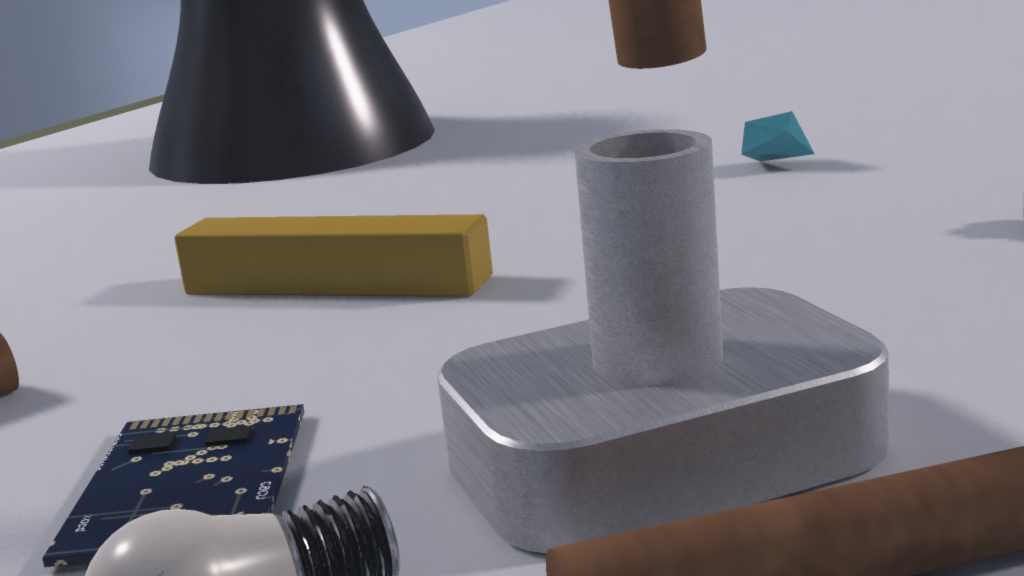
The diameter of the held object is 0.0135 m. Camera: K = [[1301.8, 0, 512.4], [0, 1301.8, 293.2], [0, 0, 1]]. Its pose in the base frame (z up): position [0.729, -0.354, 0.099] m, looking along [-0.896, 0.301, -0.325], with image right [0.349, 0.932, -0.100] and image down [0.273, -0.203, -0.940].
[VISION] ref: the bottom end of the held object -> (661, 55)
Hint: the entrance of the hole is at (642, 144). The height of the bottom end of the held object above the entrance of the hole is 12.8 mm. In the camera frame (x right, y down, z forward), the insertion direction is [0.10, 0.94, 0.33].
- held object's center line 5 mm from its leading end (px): (657, 22)
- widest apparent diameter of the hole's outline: 107 px
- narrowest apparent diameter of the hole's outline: 24 px
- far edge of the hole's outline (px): (642, 133)
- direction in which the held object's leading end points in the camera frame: [0.17, 0.90, 0.41]
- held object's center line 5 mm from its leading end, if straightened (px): (659, 21)
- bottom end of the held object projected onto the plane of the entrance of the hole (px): (666, 137)

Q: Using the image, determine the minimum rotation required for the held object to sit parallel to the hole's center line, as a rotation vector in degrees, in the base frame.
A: [-6, -3, 0]

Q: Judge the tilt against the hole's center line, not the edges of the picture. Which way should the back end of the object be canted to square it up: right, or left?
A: It should be canted right.

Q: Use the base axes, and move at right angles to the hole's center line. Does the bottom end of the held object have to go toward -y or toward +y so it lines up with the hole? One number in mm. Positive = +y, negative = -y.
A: -4.9

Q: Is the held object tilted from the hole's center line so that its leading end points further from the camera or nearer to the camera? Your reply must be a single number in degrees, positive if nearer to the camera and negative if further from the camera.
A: -5.5

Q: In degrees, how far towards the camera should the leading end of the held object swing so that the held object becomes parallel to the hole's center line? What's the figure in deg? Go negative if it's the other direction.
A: 5.5

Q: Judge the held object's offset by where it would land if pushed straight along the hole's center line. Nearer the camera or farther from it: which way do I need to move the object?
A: Nearer the camera.

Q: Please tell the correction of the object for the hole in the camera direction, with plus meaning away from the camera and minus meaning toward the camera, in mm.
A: -3.4 mm

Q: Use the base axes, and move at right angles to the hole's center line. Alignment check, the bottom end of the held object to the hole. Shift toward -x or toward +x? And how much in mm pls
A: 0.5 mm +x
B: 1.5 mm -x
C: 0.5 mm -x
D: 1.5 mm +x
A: D
